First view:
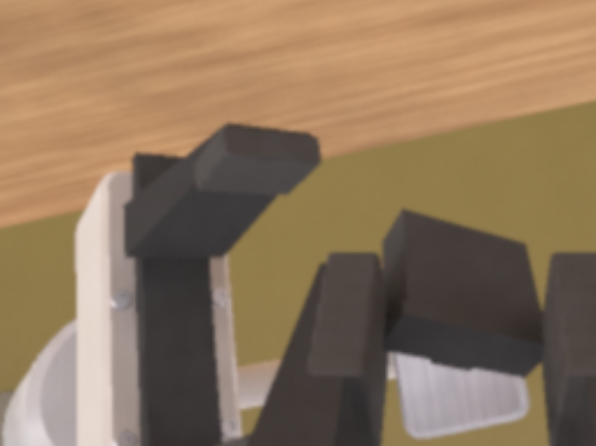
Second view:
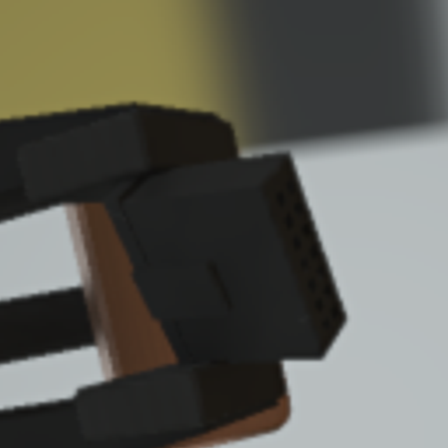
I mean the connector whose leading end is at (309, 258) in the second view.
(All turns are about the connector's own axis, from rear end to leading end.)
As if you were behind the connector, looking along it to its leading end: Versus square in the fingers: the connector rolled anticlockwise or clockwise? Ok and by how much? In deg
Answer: clockwise, 27 degrees

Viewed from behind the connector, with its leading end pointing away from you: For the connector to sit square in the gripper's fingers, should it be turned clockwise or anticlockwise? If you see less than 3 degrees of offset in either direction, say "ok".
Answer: anticlockwise

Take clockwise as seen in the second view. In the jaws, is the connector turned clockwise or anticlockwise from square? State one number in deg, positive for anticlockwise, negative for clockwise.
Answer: 27

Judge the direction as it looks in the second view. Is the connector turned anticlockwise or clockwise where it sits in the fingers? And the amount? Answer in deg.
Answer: anticlockwise, 27 degrees
